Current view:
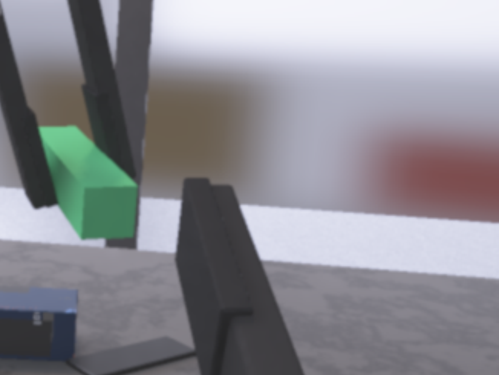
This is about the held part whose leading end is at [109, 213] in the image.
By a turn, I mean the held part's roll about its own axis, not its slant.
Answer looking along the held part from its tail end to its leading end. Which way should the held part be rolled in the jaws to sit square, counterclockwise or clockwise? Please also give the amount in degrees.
16° clockwise
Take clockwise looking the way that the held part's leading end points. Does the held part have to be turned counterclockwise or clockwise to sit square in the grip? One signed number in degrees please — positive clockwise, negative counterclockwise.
16
